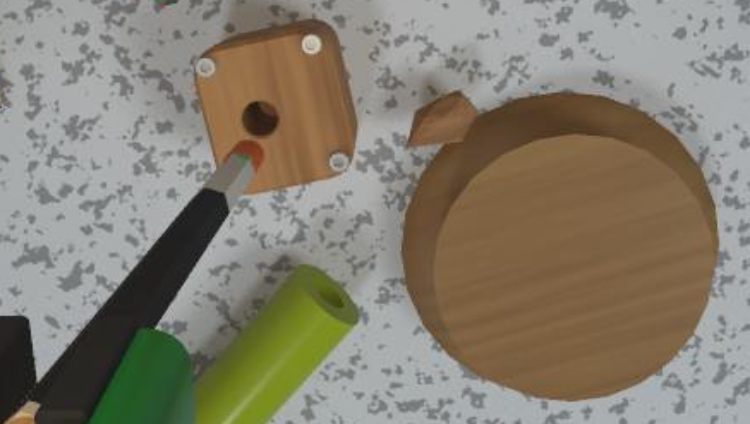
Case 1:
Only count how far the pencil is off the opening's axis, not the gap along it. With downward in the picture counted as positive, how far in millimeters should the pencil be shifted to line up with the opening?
-2 mm
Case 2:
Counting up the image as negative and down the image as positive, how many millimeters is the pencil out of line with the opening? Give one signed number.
+2 mm
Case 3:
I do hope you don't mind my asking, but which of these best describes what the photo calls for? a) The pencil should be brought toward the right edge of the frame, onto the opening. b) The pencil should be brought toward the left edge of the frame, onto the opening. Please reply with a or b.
b
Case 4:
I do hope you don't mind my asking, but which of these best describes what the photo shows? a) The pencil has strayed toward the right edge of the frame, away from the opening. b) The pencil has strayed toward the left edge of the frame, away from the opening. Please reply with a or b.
a
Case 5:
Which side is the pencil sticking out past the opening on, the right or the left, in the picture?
right
